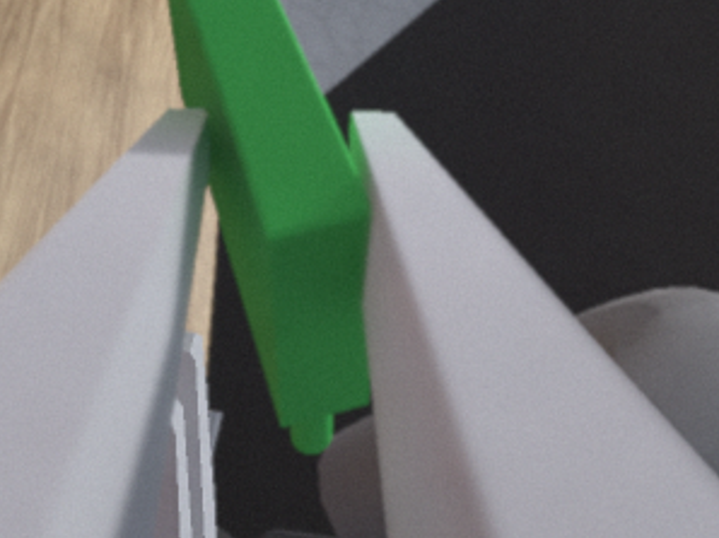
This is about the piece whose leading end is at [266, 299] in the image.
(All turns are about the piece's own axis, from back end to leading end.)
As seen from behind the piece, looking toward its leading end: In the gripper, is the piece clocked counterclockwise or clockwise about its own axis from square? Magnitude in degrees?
17 degrees counterclockwise
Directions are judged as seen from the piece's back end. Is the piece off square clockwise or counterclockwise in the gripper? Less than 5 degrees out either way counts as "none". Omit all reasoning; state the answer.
counterclockwise
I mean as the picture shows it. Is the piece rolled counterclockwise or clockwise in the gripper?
counterclockwise
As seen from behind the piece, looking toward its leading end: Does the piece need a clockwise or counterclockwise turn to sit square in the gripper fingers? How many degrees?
17 degrees clockwise
